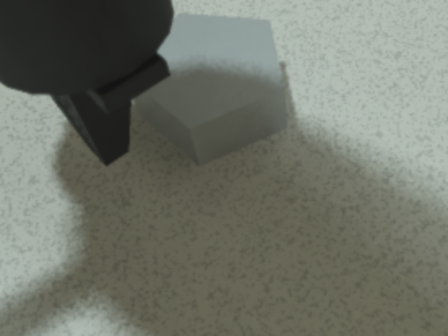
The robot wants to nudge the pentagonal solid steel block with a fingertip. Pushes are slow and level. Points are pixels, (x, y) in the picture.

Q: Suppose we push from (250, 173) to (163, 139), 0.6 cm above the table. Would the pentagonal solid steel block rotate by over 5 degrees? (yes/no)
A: yes

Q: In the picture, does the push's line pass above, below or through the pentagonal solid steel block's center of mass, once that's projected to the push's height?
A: Below it

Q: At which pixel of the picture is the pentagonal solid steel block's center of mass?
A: (214, 83)

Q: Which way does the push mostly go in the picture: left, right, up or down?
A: left
